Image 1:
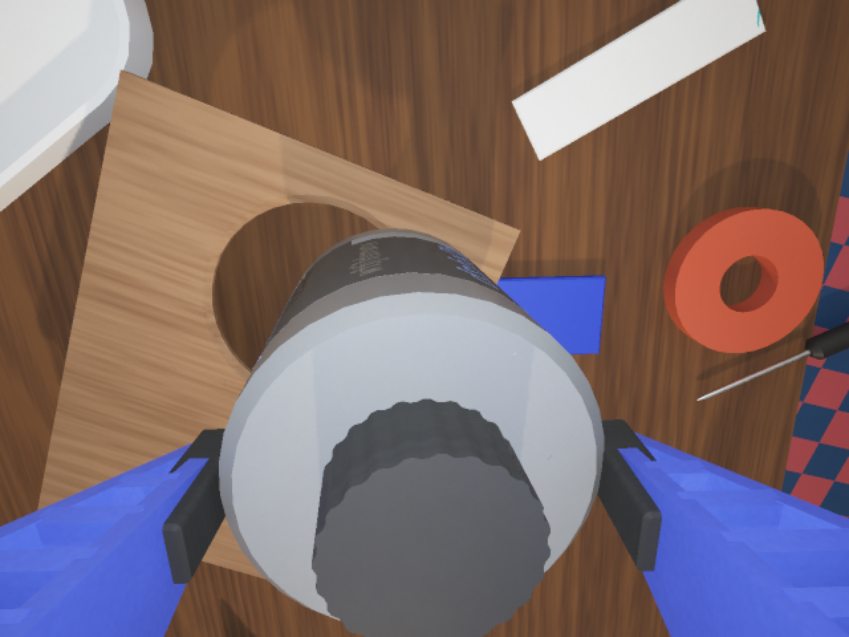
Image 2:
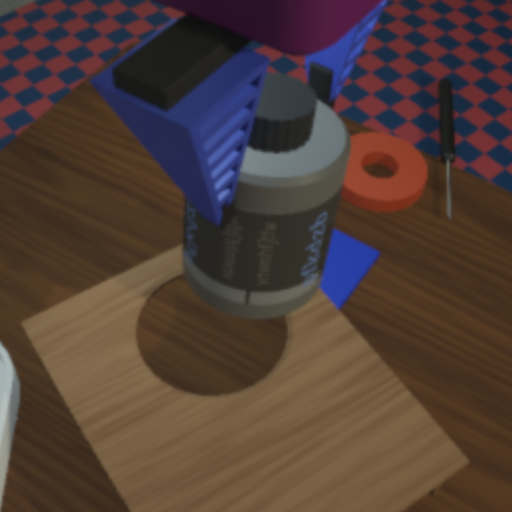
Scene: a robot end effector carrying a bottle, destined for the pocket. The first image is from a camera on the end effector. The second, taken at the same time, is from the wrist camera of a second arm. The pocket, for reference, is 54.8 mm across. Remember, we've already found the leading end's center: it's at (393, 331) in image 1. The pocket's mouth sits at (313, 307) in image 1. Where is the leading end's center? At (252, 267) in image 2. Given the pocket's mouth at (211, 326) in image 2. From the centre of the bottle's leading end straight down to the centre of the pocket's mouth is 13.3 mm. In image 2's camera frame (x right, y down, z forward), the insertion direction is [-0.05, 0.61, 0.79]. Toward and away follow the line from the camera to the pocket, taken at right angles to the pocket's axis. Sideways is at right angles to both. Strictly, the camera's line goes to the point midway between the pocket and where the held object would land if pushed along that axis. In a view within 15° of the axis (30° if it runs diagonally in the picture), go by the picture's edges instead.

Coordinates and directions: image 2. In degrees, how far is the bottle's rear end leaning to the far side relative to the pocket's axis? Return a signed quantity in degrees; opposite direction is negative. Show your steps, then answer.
If it were straight, the bottle would be seen about 38° from end-on
It's seen about 43° from end-on
Its rear end leans 43 - 38 = 5° to the far side, so its leading end points to the near side
Answer: 5
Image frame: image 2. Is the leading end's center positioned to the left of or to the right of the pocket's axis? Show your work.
Leading end at (252, 267), pocket at (211, 326)
Gap along the axis ≈ 13.3 mm
Pushed straight in, it lands at (251, 289)
Its miss has a component of 39.8 px right
Scale that way ≈ 2.74 px/mm
Offset = 39.8 / 2.74 = 14.5 mm
Answer: Right
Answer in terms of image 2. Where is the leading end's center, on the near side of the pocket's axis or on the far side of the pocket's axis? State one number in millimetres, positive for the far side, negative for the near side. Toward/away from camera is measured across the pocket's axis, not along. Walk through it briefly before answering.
Image 2: leading end at (252, 267), pocket at (211, 326)
Image 1: leading end at (393, 331), pocket at (313, 307)
Let g be the gap along the axis, d the offset away from image 2's camera, and s the offset to the right in image 2
s ≈ 14.5 mm
In image 2 it looks 20.5 mm out along the axis: 0.55 g + 0.83 d - 0.04 s = 20.5
In image 1 it looks -6.2 mm out along the axis: 0.34 g - 0.9 d + 0.28 s = -6.2
Solving: g = 13.5 mm, d = 16.5 mm
Answer: 16.5
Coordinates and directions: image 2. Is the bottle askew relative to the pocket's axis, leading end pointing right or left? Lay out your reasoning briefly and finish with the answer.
Leading end at (252, 267)
50 mm back along its center line: (266, 159)
If it were straight, that would be at (256, 168)
The difference has a component of 9.8 px right
At about 3.22 px/mm, that's 9.8 / 3.22 = 3.0 mm
Its rear end leans asin(3.0 / 50) = 3° that way, so its leading end points left
Answer: Left
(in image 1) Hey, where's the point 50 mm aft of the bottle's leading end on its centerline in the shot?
(412, 437)
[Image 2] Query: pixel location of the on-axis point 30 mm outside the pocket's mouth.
(209, 275)
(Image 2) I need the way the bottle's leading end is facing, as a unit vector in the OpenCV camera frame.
[-0.11, 0.67, 0.73]
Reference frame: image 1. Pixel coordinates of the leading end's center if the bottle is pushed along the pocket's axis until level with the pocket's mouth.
(395, 315)
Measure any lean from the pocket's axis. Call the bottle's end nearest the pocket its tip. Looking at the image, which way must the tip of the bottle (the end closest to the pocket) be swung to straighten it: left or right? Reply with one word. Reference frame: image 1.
right
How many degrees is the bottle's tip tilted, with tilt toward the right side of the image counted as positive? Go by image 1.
-5°
